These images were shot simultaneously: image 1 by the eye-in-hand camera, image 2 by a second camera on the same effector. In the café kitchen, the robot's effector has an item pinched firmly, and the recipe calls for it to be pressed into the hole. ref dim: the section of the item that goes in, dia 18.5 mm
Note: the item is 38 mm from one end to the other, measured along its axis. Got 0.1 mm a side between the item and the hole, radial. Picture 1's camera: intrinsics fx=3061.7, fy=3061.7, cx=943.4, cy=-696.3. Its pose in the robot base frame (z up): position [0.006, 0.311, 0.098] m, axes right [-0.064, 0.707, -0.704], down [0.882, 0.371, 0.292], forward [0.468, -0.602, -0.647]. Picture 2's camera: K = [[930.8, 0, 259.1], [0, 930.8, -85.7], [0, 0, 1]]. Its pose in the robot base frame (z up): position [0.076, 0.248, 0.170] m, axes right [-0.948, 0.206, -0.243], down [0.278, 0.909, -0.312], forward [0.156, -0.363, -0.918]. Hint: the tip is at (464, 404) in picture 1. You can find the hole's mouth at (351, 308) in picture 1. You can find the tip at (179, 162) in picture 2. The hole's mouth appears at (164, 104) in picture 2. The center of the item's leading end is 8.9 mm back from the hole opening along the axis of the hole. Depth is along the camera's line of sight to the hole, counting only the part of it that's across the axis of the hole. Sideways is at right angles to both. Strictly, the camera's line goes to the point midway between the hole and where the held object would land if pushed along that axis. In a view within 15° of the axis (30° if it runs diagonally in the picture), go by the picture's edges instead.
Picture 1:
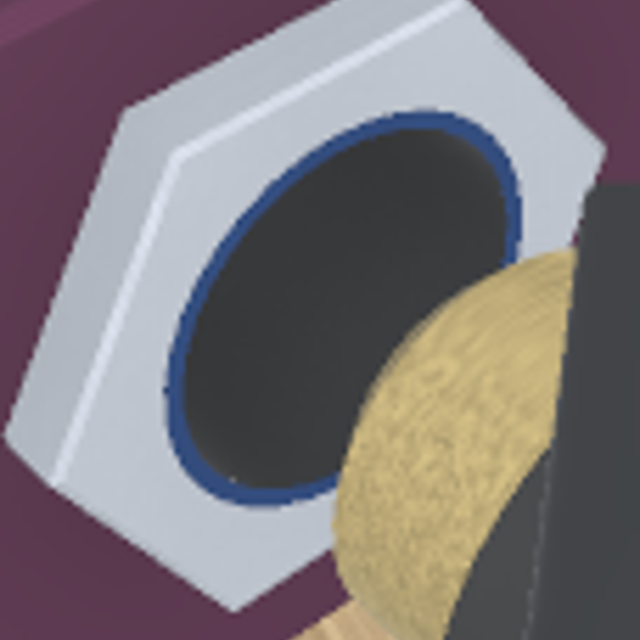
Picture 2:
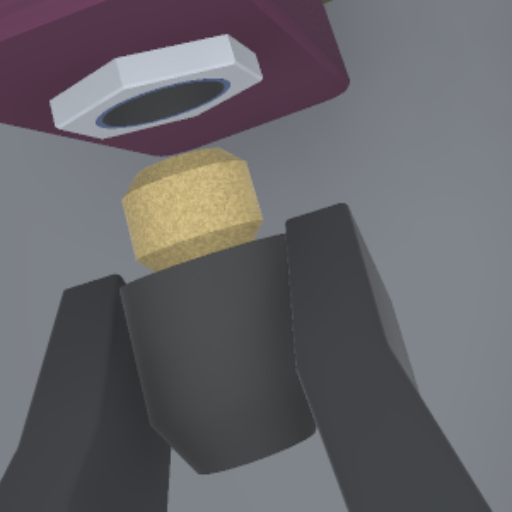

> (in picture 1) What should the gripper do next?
It's lined up and straight, so guide it straight in.

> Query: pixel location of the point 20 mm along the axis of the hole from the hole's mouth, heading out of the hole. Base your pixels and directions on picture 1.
(618, 535)

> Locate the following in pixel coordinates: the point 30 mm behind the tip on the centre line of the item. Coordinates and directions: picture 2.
(238, 384)

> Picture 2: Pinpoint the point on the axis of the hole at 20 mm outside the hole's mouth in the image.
(200, 240)

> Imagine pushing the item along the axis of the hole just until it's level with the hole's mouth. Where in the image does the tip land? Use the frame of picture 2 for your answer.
(164, 104)

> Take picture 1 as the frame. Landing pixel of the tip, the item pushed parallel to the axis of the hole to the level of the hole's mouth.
(351, 308)
